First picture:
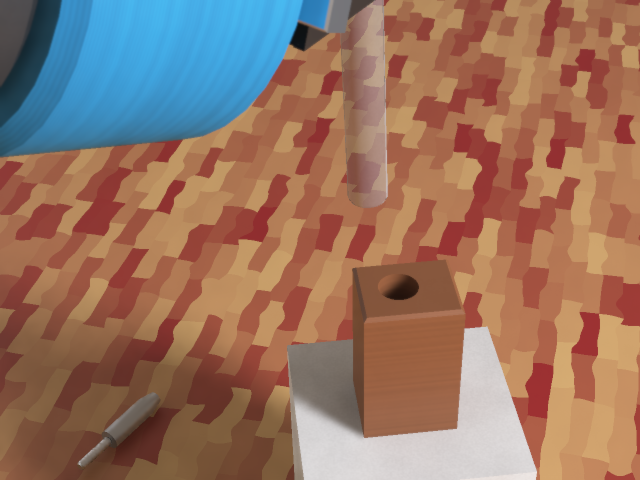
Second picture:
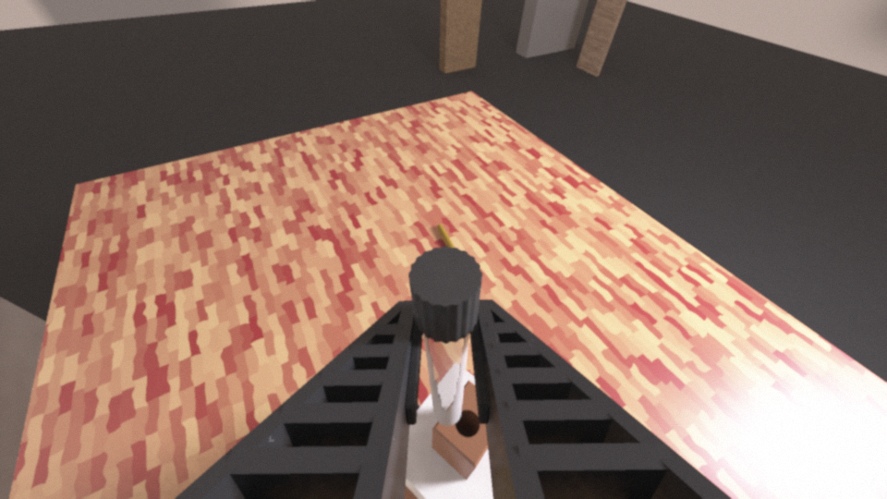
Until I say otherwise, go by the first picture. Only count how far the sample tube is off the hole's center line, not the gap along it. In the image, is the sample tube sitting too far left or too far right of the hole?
Left
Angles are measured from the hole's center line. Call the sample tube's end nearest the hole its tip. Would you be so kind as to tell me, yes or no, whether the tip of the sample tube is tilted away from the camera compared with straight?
No
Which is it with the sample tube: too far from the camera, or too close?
Too far from the camera, 5.8 mm.
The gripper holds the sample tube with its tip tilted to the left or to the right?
The tip is tilted to the right.
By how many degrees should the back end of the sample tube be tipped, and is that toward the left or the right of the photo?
2°, toward the right.
